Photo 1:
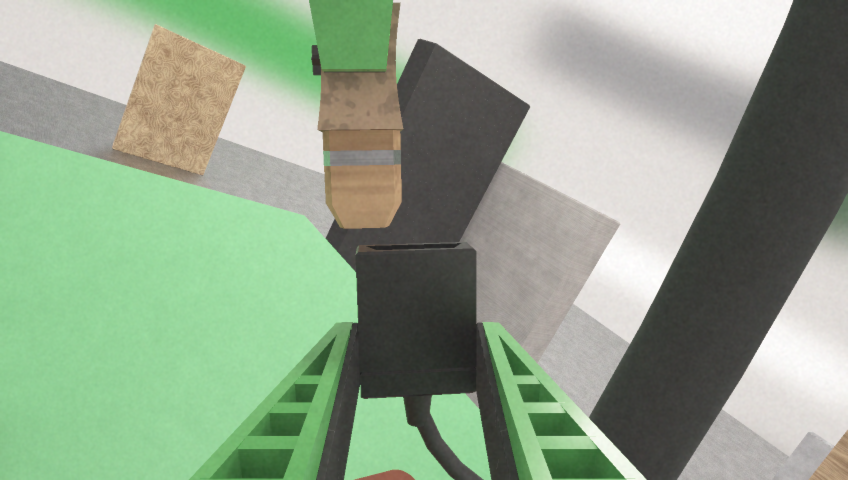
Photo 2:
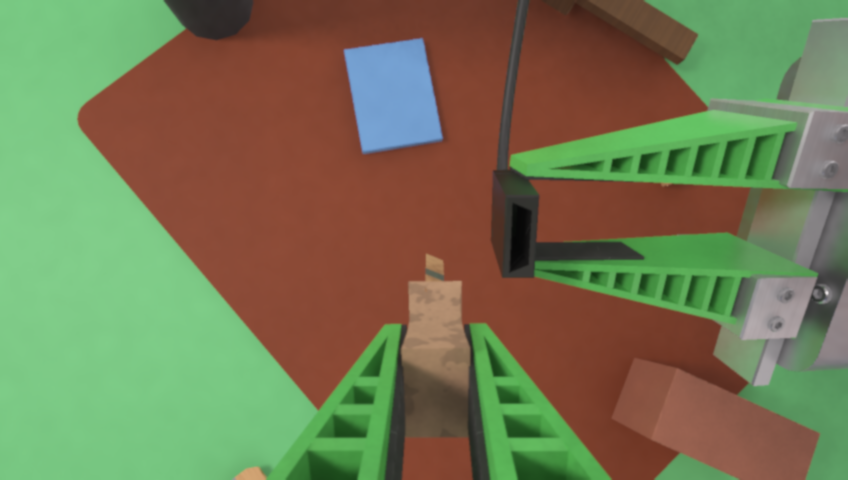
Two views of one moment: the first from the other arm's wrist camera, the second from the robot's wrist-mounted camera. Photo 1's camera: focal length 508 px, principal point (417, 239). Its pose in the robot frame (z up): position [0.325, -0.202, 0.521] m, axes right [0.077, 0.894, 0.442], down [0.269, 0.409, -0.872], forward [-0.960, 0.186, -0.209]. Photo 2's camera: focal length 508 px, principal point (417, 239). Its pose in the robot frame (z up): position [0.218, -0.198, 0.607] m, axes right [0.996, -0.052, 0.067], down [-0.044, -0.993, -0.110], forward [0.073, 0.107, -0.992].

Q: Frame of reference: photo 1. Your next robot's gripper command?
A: Move the grasped component 0.87 cm right and 1.78 cm towards the camera. Then push it straight in.
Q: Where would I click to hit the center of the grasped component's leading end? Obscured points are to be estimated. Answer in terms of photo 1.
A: (364, 227)
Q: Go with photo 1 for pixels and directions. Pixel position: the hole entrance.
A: (414, 246)
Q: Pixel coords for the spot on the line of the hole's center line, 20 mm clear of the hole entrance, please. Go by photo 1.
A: (412, 118)
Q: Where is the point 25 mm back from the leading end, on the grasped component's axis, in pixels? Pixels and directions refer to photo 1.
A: (360, 93)
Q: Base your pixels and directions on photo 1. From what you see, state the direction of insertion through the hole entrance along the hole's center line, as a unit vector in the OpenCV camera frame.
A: [0.02, 0.99, 0.16]
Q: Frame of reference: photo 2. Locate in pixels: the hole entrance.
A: (520, 238)
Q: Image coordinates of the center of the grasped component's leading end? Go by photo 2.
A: (434, 277)
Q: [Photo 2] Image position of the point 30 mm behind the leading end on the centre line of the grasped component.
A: (435, 356)
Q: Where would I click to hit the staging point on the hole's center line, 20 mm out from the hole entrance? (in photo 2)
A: (539, 279)
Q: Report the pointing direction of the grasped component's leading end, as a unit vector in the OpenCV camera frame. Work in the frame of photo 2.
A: [0.03, -0.35, 0.94]
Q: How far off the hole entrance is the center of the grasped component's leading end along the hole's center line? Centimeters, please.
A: 0.09 cm
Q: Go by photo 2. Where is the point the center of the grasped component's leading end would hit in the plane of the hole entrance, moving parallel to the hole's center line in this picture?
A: (434, 275)
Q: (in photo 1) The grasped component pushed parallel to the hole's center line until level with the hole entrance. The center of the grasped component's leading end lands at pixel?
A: (364, 231)
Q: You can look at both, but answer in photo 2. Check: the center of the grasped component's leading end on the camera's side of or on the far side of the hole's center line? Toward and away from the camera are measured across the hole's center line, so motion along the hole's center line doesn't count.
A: far side
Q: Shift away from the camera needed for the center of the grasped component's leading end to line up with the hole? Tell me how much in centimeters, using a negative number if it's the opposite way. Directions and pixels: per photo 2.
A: -0.43
